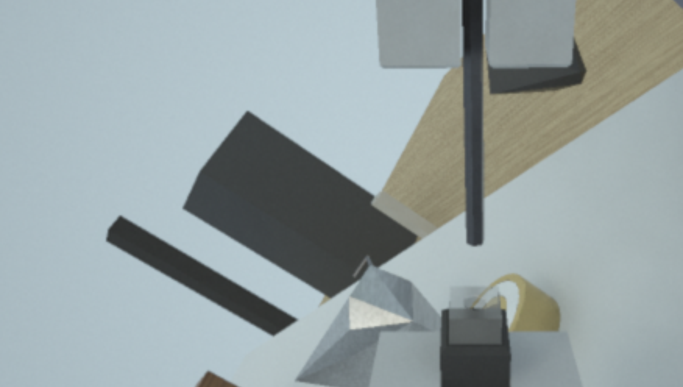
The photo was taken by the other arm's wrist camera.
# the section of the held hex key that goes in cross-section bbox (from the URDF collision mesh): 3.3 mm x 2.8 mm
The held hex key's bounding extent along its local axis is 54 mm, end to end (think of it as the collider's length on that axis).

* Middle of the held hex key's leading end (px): (475, 242)
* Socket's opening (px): (474, 302)
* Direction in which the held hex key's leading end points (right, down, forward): [0.03, 0.90, 0.44]
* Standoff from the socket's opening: 4.5 mm
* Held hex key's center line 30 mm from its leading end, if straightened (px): (476, 69)
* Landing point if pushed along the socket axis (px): (475, 264)
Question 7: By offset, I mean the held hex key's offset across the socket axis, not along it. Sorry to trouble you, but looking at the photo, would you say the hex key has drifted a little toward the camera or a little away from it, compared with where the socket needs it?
away
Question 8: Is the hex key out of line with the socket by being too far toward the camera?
No
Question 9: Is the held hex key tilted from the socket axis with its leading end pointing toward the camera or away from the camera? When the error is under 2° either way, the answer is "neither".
neither
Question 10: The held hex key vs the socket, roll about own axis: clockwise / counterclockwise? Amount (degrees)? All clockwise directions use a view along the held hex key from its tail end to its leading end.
Hard to tell from this view: somewhere between 27° clockwise and 3° counterclockwise. I'd look again from closer, or from another side.
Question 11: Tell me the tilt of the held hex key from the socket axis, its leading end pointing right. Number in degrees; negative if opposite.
+1
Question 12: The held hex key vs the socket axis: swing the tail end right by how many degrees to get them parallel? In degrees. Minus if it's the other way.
+1
